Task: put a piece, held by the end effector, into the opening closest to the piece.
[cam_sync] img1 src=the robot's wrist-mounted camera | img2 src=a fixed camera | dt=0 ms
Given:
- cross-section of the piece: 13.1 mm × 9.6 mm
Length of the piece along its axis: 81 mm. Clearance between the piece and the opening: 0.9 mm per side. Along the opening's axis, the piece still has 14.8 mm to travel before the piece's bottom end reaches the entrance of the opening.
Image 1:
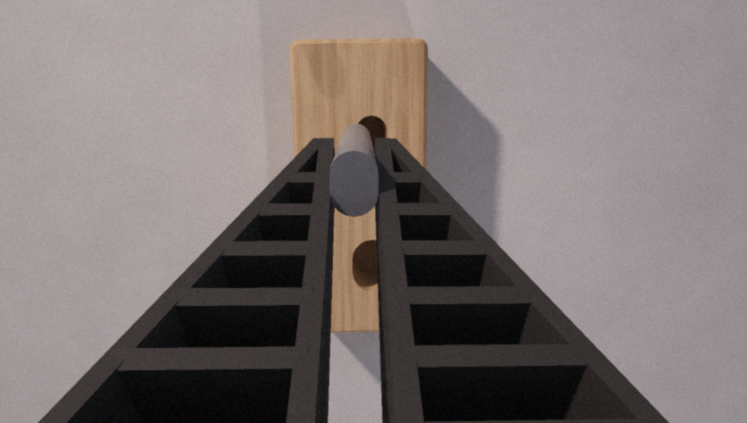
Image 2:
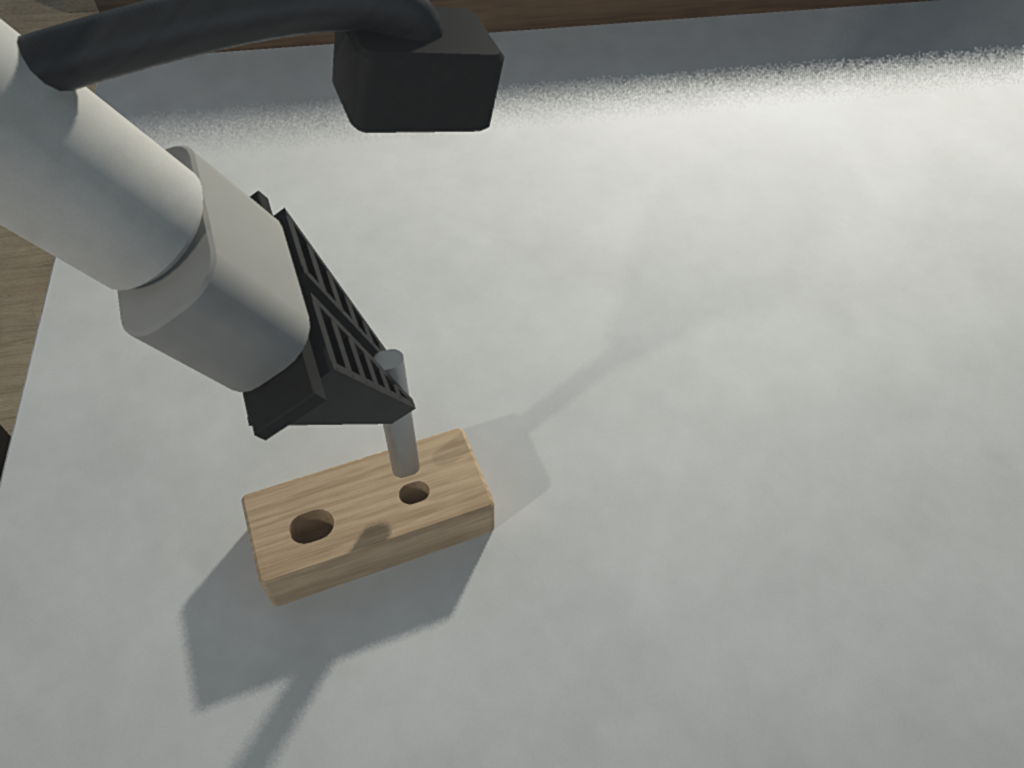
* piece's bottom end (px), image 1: [356, 143]
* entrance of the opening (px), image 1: [371, 136]
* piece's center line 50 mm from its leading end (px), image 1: [355, 162]
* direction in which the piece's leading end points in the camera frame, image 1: [-0.03, -0.22, 0.98]
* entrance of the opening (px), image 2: [414, 492]
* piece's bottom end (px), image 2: [406, 467]
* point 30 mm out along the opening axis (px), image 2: [408, 460]
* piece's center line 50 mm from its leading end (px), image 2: [395, 406]
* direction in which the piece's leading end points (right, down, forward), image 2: [-0.01, 0.60, 0.80]
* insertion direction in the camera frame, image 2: [-0.02, 0.59, 0.80]
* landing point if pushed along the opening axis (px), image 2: [408, 483]
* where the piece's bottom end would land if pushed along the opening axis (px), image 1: [356, 139]

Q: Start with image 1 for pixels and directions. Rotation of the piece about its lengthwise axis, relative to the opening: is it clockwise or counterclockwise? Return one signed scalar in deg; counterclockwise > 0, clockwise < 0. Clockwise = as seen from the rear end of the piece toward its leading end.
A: -1

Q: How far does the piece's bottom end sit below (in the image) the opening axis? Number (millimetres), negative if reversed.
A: 1.1

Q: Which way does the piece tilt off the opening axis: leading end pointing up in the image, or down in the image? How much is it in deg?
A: 0°

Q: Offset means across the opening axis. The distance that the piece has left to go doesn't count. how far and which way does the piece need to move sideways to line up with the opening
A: 5.7 mm right

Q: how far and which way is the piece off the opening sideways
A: 5.7 mm left
